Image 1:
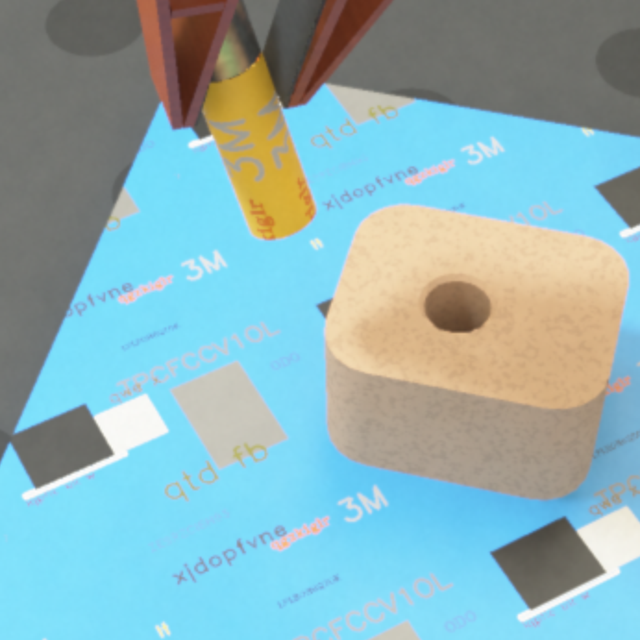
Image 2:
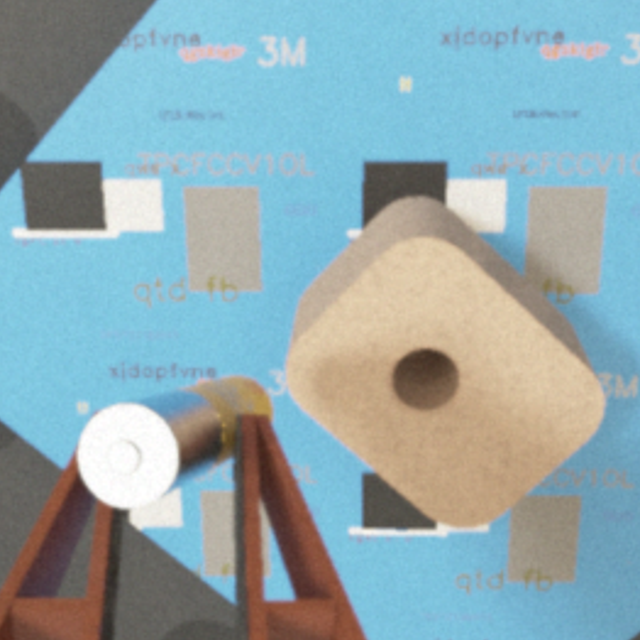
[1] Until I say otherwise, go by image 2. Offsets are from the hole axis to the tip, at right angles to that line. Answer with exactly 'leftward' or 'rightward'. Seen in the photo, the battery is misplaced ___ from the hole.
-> leftward

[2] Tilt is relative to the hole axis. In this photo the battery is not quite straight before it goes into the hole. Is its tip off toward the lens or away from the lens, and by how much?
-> Away from the lens, 19°

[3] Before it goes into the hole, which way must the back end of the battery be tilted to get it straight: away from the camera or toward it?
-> The back end must be tilted 19° away from the camera.

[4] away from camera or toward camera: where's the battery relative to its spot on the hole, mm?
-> toward camera, 5 mm

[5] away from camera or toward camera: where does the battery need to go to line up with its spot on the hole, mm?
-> away from camera, 5 mm

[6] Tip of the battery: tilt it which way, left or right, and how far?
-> 9° to the left

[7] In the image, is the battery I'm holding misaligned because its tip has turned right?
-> Yes
